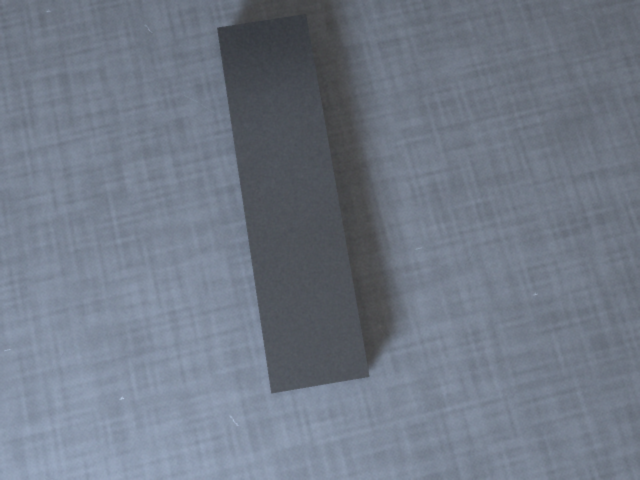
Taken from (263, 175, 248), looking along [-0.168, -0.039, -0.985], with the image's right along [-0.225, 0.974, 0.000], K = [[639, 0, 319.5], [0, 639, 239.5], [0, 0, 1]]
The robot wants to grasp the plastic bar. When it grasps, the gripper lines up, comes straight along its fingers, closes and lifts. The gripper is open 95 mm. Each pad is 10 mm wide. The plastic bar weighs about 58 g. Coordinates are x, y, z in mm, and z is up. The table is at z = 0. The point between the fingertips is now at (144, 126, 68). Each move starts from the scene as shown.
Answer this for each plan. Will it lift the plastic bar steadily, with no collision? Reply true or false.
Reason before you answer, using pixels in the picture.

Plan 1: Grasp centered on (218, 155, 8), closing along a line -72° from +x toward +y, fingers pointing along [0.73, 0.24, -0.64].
Open fingertips: (172, 235) and (419, 212)
Their height above the table: 8 mm
Way in: clear.
The fingers overlap it by 13 mm from their tips.
Width at the pads: 36 mm
Once gripped, the pads press on it about 5° from head-on.
Weight: about 58 g
Center of mass: (290, 197)
The pads can hold that.
Answer: true

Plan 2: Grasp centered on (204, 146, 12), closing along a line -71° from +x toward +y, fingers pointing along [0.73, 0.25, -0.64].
Open fingertips: (156, 194) and (404, 170)
Their height above the table: 12 mm
Way in: clear.
The fingers overlap it by 8 mm from their tips.
Width at the pads: 35 mm
Once gripped, the pads press on it about 5° from head-on.
Weight: about 58 g
Center of mass: (290, 197)
The pads can hold that.
Answer: true
